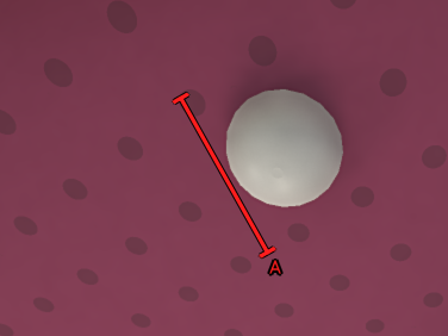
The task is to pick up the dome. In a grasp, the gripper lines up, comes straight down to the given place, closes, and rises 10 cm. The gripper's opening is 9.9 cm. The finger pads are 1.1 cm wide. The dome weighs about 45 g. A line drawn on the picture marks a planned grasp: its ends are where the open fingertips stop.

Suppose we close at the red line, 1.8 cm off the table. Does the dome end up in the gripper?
No.
